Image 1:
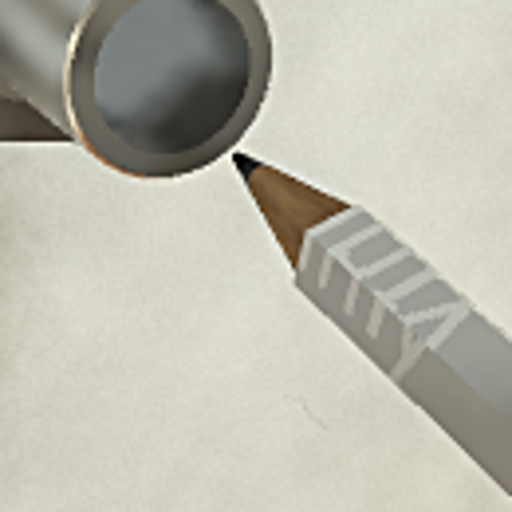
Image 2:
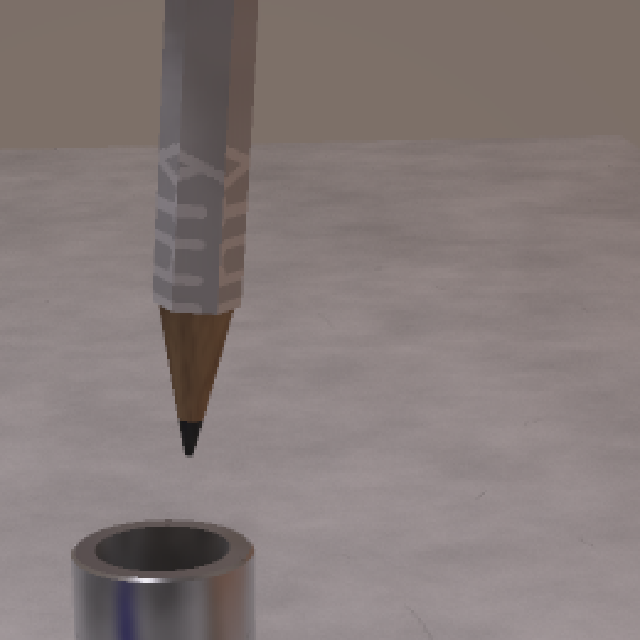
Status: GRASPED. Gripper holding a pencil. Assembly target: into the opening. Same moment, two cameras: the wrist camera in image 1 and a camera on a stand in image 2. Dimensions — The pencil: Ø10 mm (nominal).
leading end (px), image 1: (237, 156)
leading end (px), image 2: (188, 455)
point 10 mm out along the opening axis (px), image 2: (160, 465)
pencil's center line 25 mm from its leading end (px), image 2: (199, 240)
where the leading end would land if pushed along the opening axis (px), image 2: (191, 547)
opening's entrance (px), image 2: (162, 548)
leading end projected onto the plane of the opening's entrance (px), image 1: (172, 108)
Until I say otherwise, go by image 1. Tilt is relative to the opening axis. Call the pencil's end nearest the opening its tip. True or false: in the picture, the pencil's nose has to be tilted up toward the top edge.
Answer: False
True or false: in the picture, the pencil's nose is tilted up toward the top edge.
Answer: True
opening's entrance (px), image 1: (174, 74)
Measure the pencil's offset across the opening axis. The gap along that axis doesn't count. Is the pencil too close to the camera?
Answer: No.
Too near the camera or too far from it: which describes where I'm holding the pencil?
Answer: Too far from it.
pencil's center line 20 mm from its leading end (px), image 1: (356, 269)
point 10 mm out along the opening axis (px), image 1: (233, 117)
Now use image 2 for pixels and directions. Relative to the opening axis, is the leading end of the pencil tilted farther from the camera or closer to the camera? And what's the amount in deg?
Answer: 1.7 degrees farther
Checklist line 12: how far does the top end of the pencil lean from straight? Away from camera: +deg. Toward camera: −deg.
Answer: -1.7°
